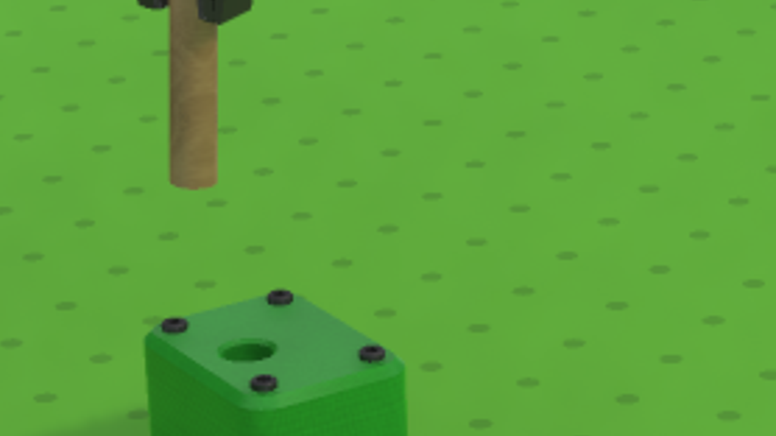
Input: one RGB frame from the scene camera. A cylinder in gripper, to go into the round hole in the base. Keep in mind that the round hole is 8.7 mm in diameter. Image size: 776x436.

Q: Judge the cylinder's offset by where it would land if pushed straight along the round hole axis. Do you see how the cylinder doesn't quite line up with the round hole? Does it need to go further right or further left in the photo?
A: It needs to go further right.
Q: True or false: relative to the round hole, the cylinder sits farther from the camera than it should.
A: False
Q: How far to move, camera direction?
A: 6.9 mm away from the camera.
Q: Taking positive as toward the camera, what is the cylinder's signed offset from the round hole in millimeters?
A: +6.9 mm
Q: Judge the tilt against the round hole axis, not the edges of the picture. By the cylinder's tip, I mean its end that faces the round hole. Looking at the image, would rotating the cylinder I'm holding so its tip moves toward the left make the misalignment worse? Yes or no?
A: Yes
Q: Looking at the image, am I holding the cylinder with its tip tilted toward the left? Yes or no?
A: Yes
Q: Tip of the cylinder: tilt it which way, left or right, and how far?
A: 4° to the right
